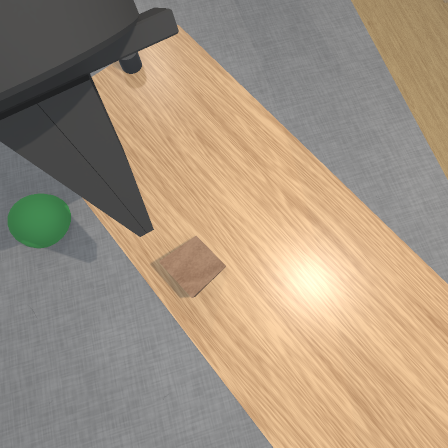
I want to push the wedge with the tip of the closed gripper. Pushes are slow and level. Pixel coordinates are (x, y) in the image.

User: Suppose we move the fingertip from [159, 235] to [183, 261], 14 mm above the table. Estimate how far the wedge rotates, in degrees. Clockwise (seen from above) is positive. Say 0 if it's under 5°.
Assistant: 0
